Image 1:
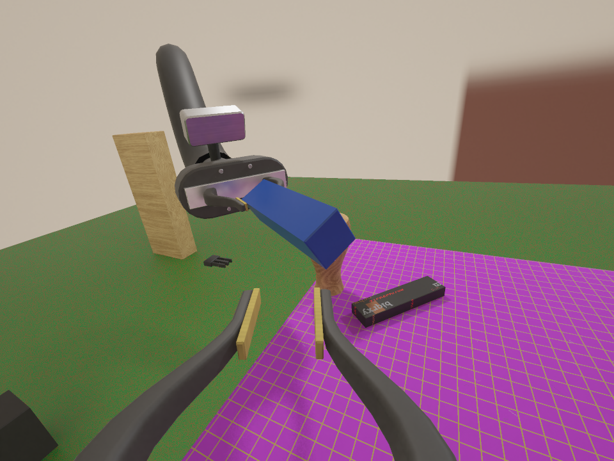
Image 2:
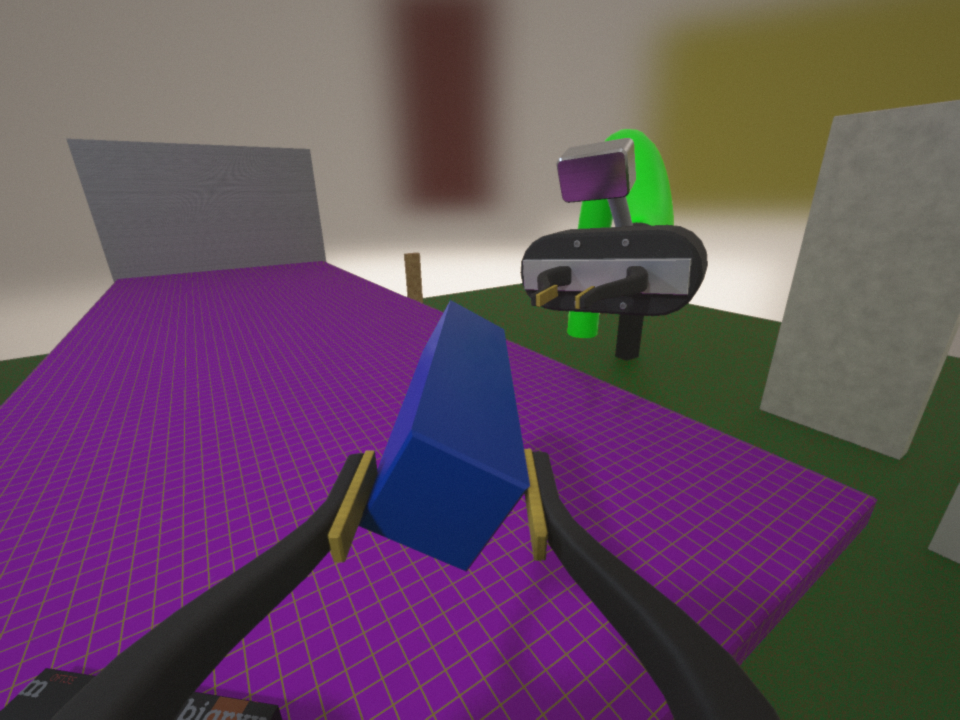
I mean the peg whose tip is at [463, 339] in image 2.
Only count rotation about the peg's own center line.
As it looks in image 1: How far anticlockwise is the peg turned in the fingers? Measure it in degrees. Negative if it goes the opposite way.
30

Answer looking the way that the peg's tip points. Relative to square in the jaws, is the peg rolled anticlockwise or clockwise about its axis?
Clockwise
